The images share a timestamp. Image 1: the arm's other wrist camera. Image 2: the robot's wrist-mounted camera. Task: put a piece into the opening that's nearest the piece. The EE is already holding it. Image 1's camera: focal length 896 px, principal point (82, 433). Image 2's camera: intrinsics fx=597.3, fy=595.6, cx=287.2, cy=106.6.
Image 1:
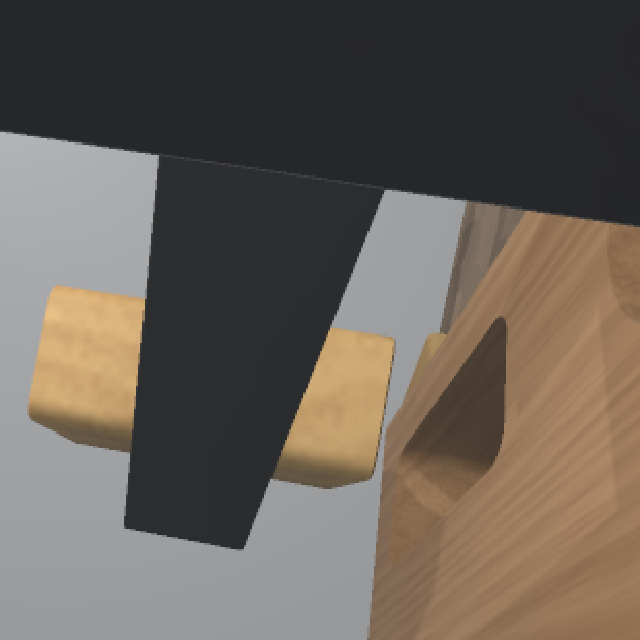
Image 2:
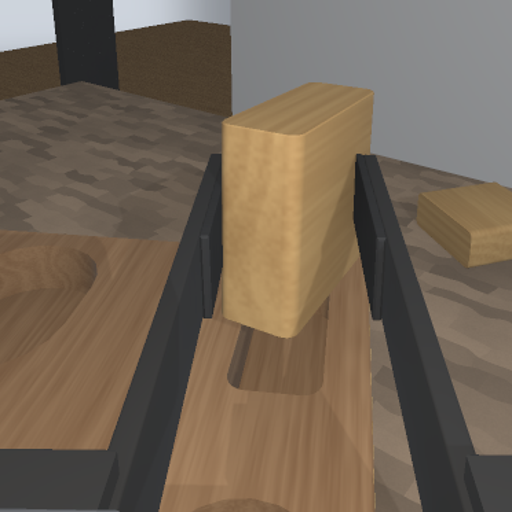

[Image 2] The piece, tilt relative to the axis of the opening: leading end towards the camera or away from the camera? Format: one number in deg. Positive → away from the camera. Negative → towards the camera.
-2
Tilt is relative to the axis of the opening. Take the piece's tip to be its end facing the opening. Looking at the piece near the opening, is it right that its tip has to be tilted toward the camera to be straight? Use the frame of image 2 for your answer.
No
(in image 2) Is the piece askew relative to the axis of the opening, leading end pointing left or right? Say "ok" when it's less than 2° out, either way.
ok
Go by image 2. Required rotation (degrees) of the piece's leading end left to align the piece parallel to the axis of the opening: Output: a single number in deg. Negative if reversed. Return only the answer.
-1
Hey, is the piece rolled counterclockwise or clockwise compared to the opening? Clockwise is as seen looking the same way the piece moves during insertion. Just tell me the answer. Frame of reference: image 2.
clockwise
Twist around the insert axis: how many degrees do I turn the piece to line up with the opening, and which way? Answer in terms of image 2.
20°, counterclockwise
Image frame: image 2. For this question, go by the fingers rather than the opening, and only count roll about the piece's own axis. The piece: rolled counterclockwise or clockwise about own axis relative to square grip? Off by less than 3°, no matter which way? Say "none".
clockwise
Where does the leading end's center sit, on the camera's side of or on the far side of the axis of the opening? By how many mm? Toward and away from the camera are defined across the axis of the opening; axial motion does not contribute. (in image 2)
far side, 1 mm
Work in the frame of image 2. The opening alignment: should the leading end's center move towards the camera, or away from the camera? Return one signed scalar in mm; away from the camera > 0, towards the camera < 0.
-1
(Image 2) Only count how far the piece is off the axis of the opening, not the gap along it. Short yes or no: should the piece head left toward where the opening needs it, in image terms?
Yes
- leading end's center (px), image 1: (357, 424)
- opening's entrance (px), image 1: (439, 455)
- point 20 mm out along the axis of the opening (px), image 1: (312, 433)
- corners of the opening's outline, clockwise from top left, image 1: (507, 302), (503, 455), (388, 572), (397, 455)
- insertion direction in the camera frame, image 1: [0.98, 0.18, -0.12]
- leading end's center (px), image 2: (299, 278)
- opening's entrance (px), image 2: (285, 321)
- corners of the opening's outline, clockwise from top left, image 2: (258, 265), (331, 271), (321, 397), (223, 388)
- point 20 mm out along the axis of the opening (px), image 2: (285, 257)
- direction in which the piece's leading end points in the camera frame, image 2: [-0.03, 0.96, 0.26]
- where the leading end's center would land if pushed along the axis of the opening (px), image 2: (298, 319)
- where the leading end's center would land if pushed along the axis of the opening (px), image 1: (438, 438)
